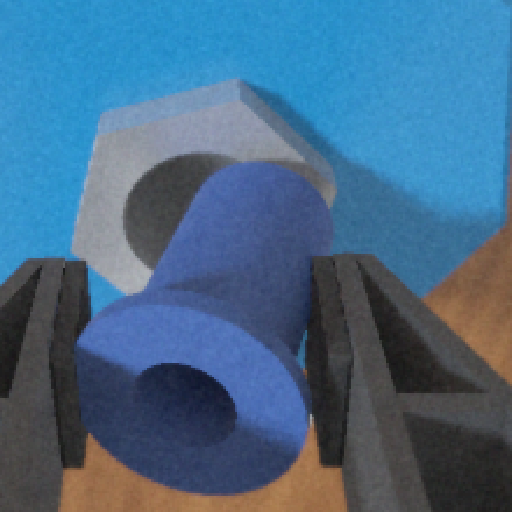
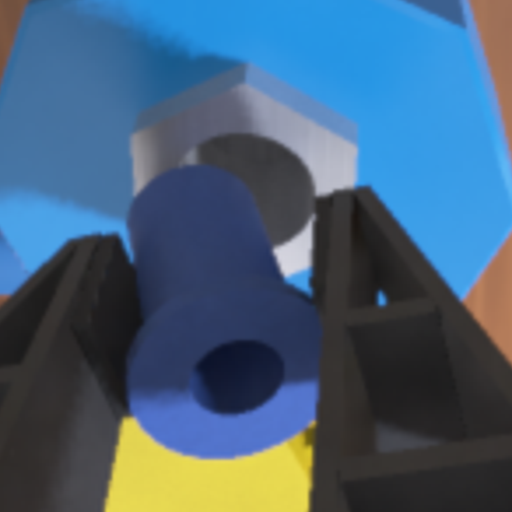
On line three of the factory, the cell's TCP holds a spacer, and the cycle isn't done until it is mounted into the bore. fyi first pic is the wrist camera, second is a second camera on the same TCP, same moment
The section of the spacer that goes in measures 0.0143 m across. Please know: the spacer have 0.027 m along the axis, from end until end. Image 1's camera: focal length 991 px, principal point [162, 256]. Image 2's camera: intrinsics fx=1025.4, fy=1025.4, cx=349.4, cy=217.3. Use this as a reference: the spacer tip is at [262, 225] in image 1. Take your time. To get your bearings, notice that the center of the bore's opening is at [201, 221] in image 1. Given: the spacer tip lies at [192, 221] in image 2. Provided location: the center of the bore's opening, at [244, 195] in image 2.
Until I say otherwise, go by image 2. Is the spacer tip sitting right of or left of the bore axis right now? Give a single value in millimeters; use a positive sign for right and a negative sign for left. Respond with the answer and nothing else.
-5
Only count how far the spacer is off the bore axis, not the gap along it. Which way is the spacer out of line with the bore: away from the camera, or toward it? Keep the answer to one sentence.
It is out of line away from the camera.
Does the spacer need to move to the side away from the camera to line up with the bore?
No
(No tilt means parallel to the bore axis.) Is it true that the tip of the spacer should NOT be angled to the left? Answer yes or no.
yes
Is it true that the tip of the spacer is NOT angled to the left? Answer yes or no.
no
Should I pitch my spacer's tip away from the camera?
No.
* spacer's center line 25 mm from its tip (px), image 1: [190, 389]
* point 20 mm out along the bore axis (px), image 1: [204, 348]
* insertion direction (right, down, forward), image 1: [0.02, -0.57, 0.82]
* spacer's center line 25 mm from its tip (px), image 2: [233, 364]
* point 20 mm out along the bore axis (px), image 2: [225, 313]
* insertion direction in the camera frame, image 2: [0.01, -0.58, 0.82]
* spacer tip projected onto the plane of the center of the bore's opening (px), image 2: [195, 210]
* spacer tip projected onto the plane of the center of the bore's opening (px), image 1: [260, 213]
